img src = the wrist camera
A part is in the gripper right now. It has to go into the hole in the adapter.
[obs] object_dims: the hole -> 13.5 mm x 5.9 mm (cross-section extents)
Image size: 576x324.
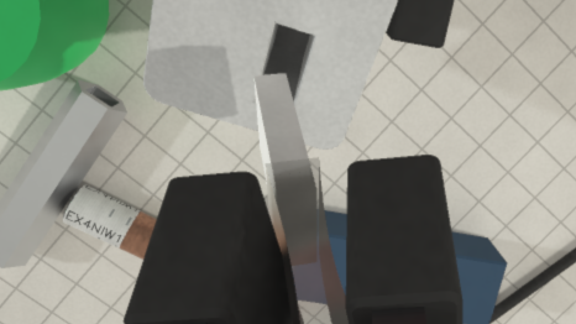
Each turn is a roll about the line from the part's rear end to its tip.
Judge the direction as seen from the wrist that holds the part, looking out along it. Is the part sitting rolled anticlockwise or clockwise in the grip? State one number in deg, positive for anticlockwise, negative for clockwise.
-10

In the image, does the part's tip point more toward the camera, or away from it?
Away

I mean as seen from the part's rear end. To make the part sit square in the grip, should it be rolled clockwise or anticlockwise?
Anticlockwise
